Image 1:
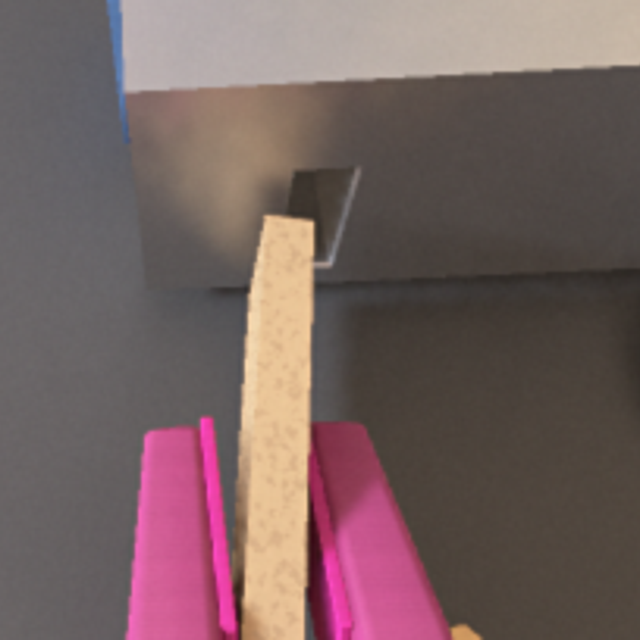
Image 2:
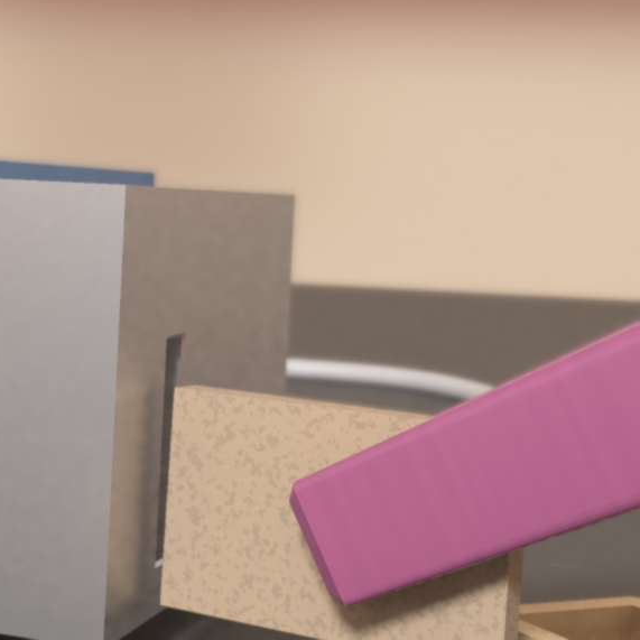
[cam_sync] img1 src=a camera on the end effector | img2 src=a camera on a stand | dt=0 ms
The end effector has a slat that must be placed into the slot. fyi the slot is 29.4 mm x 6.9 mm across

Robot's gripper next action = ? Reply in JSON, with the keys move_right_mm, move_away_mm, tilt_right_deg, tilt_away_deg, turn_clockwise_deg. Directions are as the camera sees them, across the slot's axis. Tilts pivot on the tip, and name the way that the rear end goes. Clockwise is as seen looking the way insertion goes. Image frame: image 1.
{"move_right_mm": 4.9, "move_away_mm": -4.4, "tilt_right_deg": 11, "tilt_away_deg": 1, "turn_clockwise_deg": -1}
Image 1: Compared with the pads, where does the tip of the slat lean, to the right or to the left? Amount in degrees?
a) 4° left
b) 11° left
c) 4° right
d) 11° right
d
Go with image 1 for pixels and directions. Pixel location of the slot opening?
(313, 223)
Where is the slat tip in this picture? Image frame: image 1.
(278, 260)
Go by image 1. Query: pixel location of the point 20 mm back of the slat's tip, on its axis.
(270, 440)
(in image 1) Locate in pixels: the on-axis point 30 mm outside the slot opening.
(362, 512)
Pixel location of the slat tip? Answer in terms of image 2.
(176, 493)
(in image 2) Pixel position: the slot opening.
(170, 448)
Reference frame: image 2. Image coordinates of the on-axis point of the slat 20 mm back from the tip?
(318, 517)
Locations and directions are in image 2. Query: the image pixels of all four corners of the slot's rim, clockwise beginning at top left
(167, 339), (184, 335), (174, 553), (156, 564)
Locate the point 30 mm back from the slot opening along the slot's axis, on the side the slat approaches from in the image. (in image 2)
(397, 473)
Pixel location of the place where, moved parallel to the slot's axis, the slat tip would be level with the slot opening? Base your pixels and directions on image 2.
(158, 491)
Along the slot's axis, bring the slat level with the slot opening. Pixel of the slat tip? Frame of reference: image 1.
(276, 240)
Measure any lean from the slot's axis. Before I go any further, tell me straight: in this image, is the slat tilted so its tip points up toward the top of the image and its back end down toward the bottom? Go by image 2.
Yes
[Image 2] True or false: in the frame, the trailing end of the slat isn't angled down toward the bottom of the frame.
False
